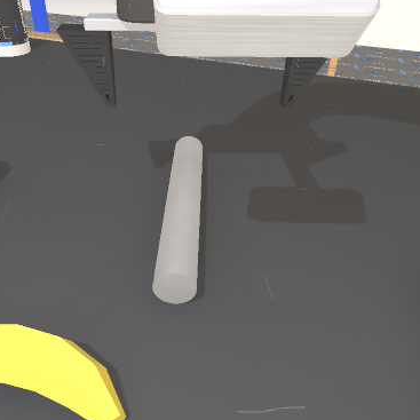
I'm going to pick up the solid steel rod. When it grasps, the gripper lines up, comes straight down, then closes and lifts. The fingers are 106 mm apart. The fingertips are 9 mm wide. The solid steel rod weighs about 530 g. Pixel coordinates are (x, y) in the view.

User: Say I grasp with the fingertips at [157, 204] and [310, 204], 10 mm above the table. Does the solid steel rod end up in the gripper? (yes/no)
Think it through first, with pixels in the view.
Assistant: Way in: clear.
The fingers overlap it by 13 mm from their tips.
Width at the pads: 23 mm
Once gripped, the pads press on it head-on.
Weight: about 530 g
Center of mass: [183, 202], 1 mm horizontally from the middle of where it's gripped
The pads can hold that.
Answer: yes
